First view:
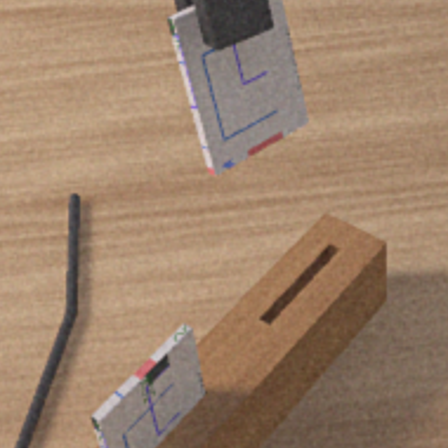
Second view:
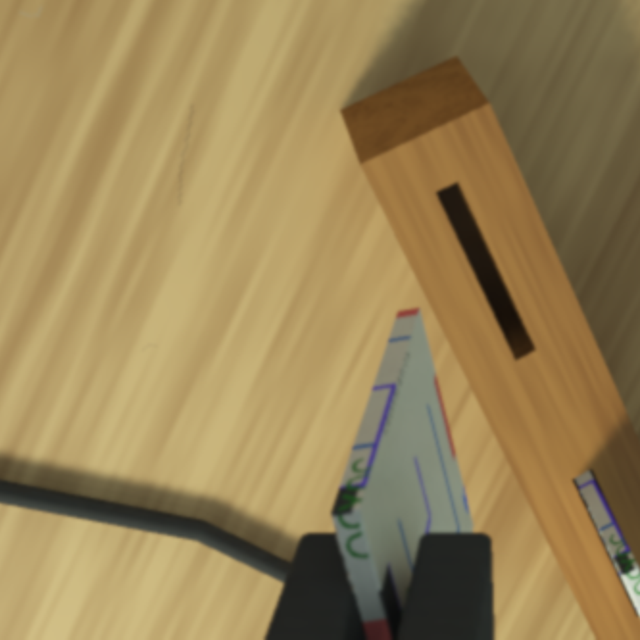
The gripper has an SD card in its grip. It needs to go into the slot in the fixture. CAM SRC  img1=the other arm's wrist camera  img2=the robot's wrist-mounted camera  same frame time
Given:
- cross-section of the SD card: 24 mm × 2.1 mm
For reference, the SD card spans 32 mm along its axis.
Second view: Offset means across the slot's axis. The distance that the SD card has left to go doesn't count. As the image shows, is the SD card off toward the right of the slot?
No

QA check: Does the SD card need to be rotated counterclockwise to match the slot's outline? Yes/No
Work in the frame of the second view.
Yes

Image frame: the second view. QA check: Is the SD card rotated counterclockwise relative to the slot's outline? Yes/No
No

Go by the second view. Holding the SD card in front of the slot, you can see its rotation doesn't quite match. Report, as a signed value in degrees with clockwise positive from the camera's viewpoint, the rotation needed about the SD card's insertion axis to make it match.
-11 degrees

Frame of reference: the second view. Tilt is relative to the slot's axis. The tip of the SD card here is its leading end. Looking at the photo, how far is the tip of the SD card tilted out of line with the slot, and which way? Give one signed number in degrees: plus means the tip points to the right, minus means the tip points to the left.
16°

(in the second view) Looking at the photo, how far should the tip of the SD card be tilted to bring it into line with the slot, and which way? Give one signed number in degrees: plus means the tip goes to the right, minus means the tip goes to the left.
-16°

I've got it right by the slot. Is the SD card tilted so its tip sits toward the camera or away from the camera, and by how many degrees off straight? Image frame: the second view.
Tip away from the camera, 7°

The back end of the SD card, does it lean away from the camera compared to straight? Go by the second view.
No
